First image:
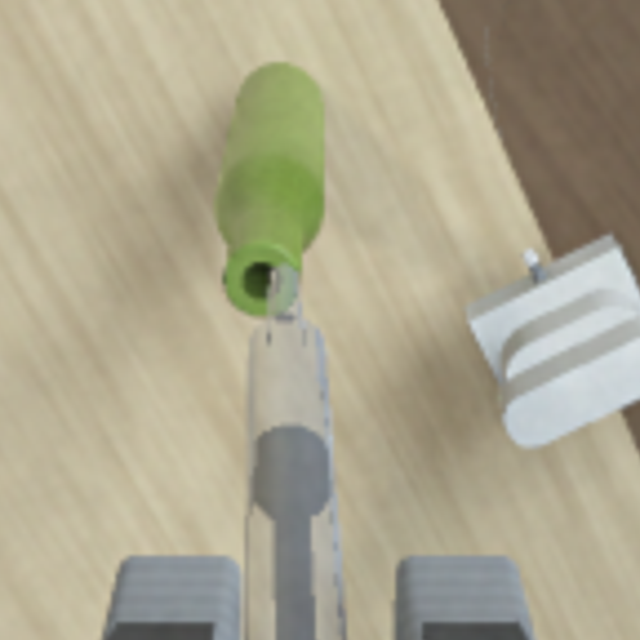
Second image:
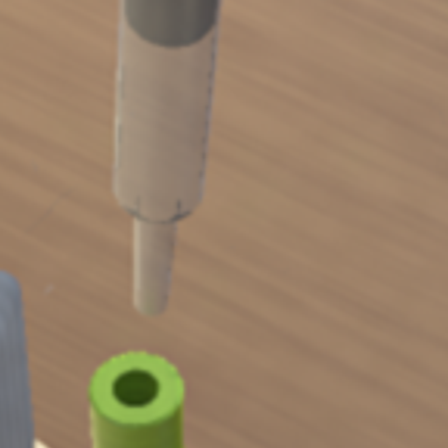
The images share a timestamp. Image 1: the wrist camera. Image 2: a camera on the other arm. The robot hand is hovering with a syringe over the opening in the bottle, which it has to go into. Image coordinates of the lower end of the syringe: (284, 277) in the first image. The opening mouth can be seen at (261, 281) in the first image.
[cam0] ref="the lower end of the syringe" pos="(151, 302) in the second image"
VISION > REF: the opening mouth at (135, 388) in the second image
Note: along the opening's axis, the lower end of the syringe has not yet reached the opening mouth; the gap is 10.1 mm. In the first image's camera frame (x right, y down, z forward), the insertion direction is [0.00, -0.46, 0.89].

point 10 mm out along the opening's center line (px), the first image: (259, 304)
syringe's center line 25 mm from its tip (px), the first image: (287, 362)
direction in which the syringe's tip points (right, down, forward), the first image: [-0.03, -0.55, 0.84]
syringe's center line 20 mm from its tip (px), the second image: (158, 195)
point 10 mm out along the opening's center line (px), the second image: (132, 334)
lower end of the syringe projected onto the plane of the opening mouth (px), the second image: (153, 357)
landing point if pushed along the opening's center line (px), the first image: (285, 255)

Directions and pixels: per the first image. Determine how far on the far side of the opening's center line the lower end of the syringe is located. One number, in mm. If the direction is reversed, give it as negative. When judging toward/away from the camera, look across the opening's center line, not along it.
-3.8

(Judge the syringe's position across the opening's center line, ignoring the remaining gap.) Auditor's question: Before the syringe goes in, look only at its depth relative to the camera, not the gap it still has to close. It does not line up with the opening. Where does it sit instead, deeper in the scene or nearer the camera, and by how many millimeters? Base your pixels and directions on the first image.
Nearer the camera, 3.8 mm

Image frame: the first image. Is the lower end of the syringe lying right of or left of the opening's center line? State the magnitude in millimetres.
2.9 mm right

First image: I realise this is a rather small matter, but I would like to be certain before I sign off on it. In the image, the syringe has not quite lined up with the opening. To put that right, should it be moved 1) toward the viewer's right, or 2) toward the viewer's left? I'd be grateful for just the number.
2

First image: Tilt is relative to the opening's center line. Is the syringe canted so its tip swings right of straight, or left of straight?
Left

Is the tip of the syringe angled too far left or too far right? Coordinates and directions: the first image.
Too far left
